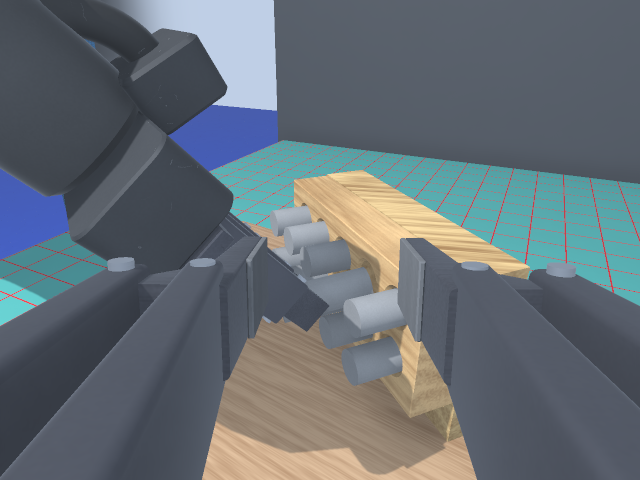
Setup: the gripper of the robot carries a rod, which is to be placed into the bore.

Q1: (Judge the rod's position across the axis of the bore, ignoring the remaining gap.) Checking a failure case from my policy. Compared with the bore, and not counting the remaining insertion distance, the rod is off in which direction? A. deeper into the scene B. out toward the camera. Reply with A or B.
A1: B

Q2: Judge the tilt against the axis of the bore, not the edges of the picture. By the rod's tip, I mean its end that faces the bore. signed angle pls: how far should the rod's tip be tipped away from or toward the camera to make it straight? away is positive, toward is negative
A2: +12°
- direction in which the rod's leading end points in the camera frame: [0.96, -0.23, 0.15]
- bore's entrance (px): (366, 278)
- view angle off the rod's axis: 76°
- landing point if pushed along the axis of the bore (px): (371, 282)
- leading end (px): (367, 283)
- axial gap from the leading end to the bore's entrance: 2.6 mm
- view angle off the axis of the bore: 64°
